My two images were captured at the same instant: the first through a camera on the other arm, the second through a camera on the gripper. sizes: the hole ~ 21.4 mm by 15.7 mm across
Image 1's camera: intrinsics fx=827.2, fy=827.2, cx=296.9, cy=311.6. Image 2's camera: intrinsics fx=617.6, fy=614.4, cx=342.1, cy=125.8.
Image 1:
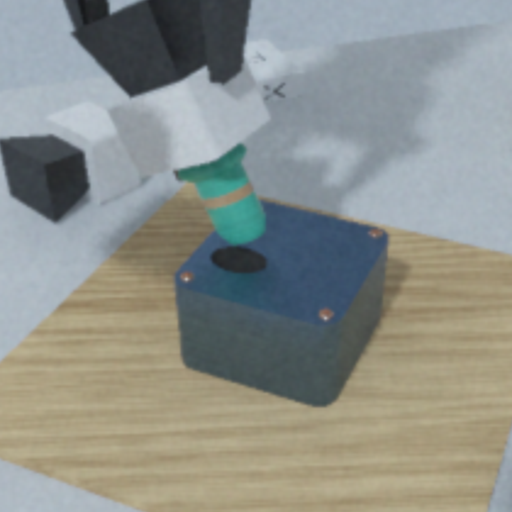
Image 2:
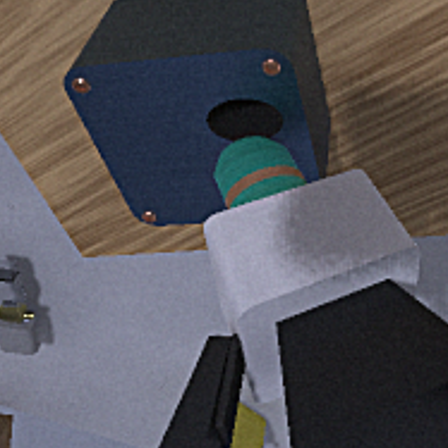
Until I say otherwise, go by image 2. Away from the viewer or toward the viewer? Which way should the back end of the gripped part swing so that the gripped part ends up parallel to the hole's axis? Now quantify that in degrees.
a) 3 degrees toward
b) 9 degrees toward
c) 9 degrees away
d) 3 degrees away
c
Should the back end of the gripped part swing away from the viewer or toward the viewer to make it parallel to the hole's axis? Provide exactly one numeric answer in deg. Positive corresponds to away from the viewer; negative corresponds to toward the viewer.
+9
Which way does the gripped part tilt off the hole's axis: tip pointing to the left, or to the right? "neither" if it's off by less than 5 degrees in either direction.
Left
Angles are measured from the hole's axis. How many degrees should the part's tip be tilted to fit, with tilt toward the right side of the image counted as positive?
25°
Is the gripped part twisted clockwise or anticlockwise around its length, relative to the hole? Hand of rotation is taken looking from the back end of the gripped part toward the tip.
Clockwise
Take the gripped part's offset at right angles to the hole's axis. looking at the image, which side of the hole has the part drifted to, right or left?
right
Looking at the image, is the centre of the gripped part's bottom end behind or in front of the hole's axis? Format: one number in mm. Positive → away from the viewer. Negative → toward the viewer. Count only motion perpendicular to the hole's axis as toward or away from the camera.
+6.1
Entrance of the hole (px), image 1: x=238, y=259
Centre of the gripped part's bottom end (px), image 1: x=246, y=236
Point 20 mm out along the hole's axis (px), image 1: x=237, y=211
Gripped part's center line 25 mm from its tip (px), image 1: x=217, y=173
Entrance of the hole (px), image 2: x=244, y=121
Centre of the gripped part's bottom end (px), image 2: x=246, y=153
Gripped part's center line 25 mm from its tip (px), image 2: x=277, y=215
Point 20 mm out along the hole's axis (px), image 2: x=232, y=172
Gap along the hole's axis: 6.0 mm
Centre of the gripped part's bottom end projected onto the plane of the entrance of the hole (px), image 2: x=249, y=138
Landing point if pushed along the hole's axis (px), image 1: x=247, y=250
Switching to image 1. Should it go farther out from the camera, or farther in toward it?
Farther in toward the camera, 5.8 mm.
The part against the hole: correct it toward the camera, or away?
toward the camera
